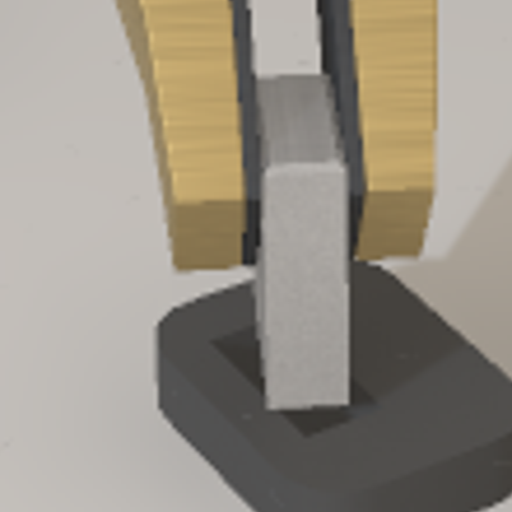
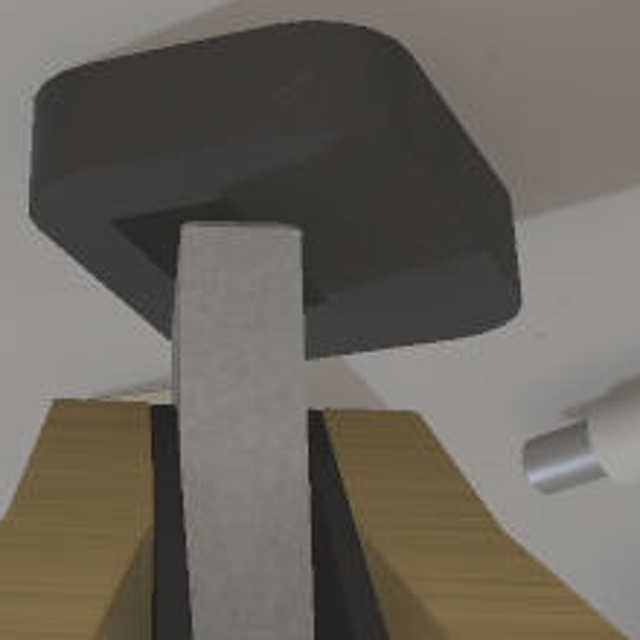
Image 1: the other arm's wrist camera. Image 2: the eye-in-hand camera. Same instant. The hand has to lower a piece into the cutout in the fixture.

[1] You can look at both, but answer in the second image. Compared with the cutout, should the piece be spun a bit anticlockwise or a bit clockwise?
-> anticlockwise
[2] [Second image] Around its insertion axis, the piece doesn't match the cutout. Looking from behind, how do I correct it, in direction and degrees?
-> Counter-clockwise by 26°
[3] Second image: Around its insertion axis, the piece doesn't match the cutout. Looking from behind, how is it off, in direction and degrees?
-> Clockwise by 26°
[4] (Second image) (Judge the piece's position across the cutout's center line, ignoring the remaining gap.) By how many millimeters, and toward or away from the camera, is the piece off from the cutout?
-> 1 mm toward the camera.
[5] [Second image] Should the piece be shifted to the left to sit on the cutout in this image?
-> Yes
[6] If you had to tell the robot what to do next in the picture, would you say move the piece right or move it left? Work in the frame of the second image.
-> I'd say move it left.
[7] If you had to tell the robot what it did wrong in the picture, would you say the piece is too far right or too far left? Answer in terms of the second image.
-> I'd say it's too far right.
